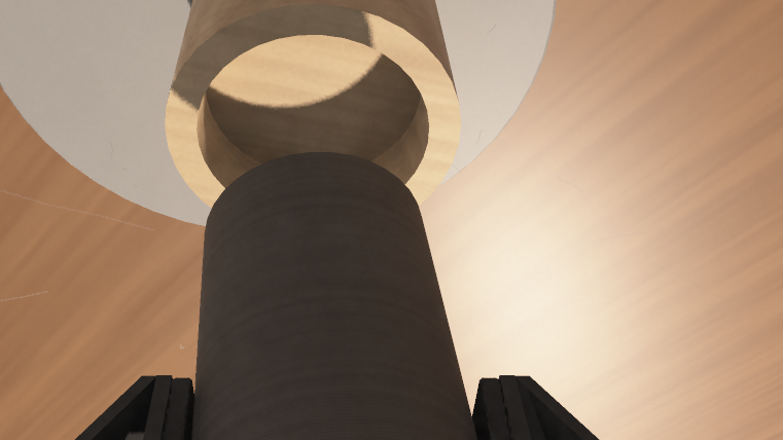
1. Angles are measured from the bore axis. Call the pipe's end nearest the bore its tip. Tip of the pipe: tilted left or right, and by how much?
Left by 4°
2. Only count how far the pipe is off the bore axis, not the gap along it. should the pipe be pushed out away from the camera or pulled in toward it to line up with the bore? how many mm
pulled in toward the camera, 5.3 mm
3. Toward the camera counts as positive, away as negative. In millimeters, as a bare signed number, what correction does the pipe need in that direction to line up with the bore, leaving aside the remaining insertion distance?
5.3
